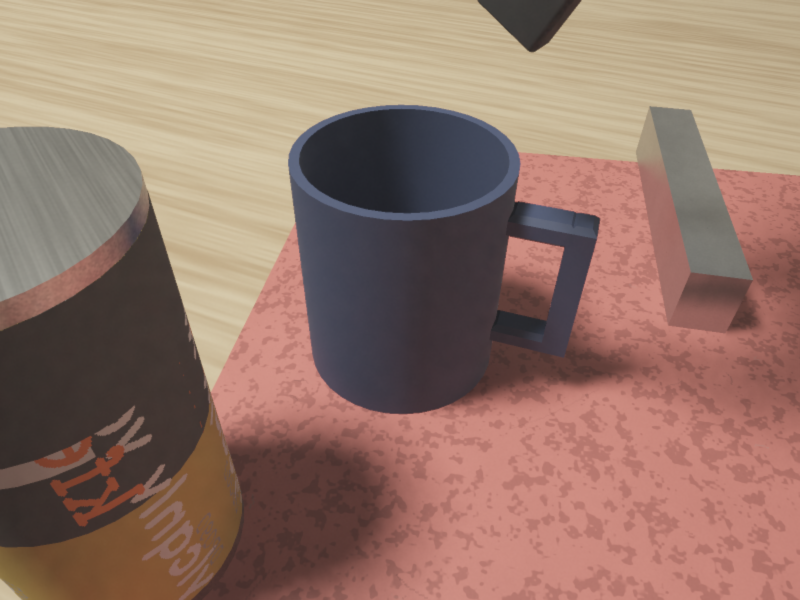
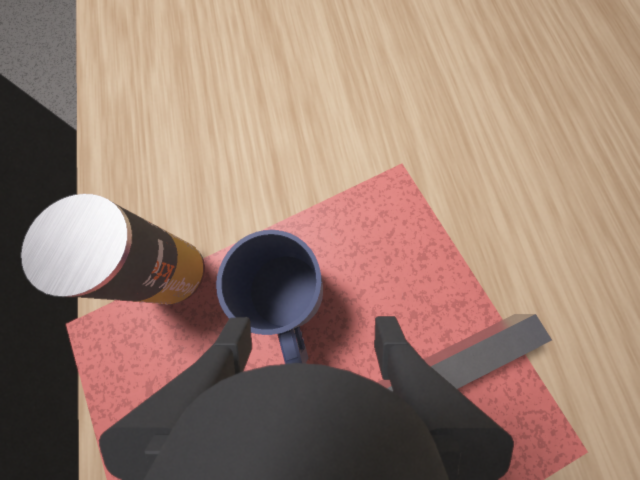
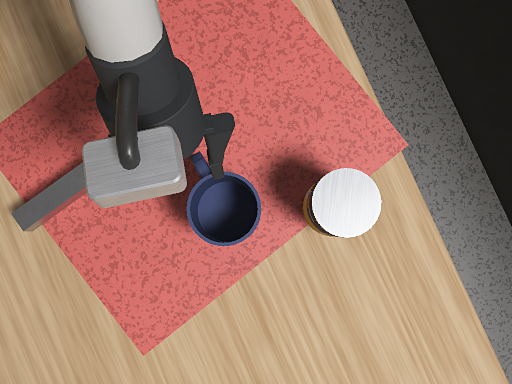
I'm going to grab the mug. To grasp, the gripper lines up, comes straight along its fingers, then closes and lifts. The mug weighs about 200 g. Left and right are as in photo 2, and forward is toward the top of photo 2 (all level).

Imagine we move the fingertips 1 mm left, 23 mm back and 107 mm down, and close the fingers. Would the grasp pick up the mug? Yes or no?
Yes

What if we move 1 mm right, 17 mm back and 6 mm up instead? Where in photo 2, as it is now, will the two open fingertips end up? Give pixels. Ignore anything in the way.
(248, 369) and (380, 369)

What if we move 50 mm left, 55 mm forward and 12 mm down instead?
(181, 237) and (285, 236)

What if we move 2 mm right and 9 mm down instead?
(259, 332) and (376, 331)

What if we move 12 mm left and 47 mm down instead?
(251, 329) and (346, 329)

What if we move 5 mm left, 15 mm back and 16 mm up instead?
(231, 370) and (371, 369)

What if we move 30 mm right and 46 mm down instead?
(313, 330) and (409, 329)

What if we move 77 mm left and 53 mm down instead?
(161, 329) and (252, 328)

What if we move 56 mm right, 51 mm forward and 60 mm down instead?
(349, 259) and (433, 258)
